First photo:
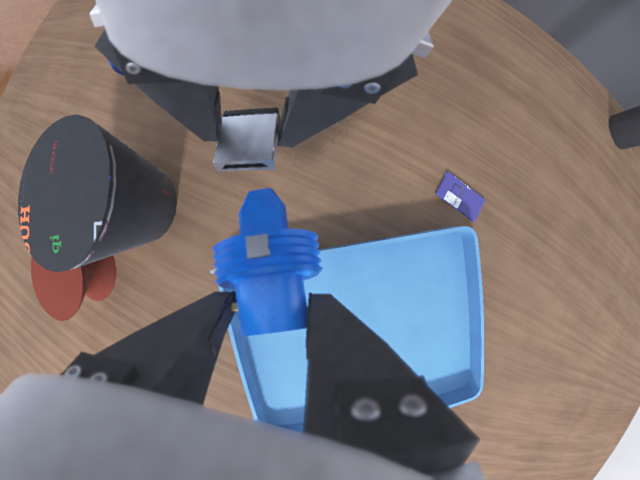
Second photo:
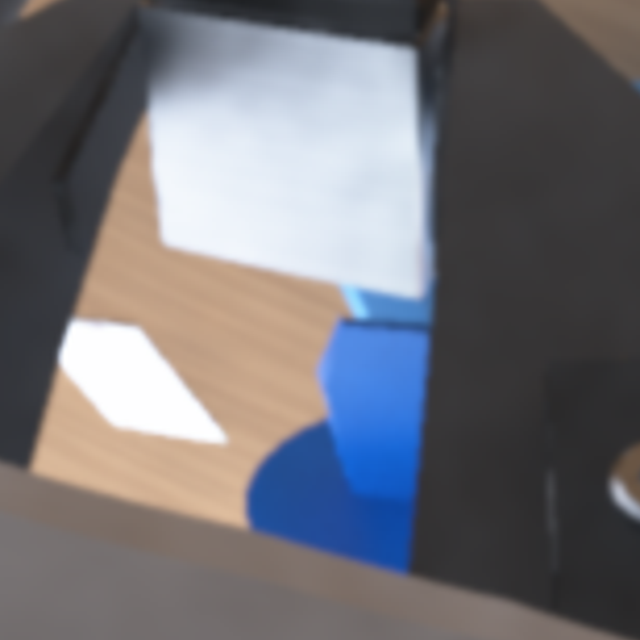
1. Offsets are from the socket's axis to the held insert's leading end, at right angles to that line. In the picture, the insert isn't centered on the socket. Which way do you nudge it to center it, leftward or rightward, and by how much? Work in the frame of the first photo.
Leftward, 8 mm
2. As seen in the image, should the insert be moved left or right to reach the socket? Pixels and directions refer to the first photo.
Left
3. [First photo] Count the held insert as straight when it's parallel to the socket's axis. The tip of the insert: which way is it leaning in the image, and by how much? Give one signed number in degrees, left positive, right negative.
9°
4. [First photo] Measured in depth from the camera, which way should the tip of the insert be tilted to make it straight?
Toward the camera
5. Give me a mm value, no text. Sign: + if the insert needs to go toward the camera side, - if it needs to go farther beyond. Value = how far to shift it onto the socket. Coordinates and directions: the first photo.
1
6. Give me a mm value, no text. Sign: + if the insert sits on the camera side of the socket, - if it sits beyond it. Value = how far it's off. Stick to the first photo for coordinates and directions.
-1
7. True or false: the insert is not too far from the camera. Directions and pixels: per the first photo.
False
